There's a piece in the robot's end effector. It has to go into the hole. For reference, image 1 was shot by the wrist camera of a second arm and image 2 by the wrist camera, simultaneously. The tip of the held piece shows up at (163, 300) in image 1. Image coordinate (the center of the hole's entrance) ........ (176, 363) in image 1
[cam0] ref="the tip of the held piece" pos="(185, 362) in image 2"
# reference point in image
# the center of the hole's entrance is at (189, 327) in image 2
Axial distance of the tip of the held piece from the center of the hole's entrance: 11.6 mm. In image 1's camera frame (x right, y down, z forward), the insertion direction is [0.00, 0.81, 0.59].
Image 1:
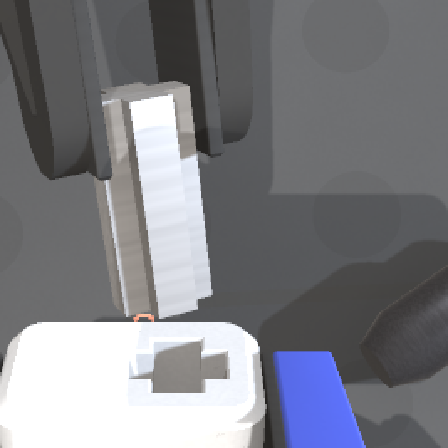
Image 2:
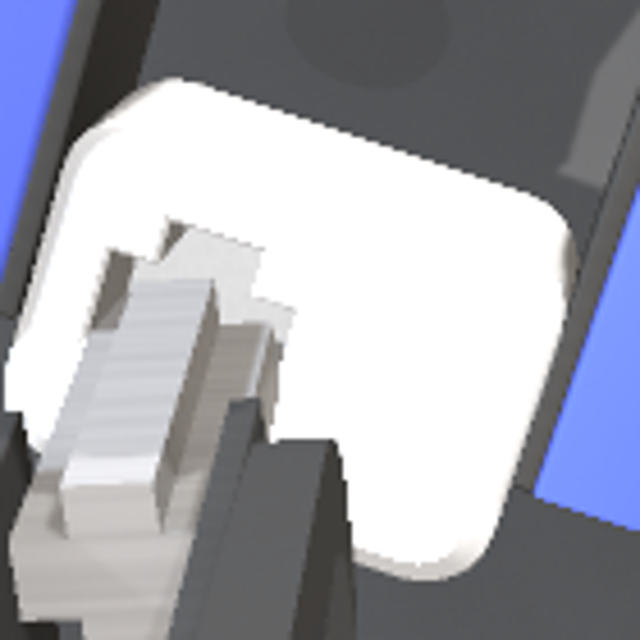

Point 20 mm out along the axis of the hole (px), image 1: (176, 240)
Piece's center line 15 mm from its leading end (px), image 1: (148, 195)
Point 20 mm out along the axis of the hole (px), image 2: (125, 413)
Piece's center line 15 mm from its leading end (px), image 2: (153, 467)
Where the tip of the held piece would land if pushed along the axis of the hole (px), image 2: (219, 314)
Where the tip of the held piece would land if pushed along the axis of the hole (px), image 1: (163, 369)

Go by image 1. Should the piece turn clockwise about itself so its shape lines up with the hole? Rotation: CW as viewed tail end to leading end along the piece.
Yes

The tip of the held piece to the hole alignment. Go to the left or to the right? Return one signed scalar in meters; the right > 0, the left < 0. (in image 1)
0.0019

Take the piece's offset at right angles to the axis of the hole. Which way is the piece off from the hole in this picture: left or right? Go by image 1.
left

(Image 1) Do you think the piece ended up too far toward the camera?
Yes

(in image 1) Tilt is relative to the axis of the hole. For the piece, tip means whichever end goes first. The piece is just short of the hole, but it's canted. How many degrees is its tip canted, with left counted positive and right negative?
-7°

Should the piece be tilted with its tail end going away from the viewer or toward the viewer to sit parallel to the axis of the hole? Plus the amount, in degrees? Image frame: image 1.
8 deg toward

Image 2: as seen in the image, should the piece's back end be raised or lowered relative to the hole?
it should be raised.

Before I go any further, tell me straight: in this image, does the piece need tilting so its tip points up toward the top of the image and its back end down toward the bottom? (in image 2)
No
